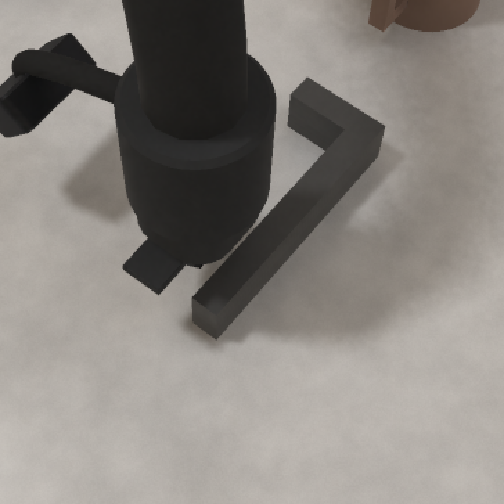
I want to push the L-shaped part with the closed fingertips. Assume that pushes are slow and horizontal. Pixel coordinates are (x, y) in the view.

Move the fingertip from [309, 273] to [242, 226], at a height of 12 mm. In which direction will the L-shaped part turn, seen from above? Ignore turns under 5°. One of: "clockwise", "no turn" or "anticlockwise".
clockwise
